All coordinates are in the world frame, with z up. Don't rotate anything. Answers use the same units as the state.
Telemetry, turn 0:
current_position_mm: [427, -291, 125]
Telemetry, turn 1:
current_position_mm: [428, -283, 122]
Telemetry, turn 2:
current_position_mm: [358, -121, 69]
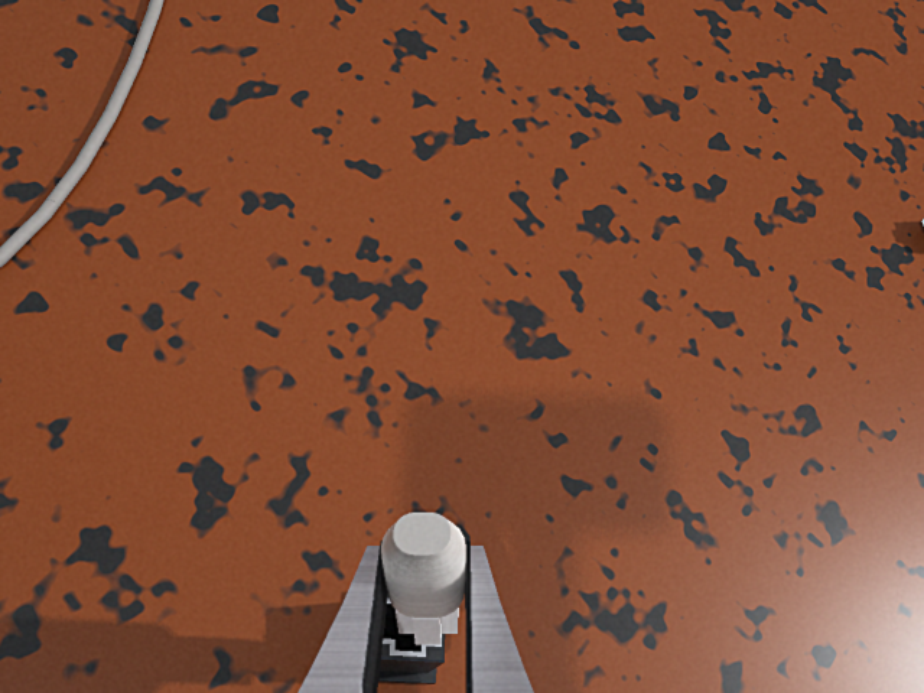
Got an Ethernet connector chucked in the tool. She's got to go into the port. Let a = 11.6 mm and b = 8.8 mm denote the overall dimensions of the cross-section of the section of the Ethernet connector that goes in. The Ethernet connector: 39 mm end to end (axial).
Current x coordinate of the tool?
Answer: 358
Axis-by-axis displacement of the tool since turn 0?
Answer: [-69, 170, -56]
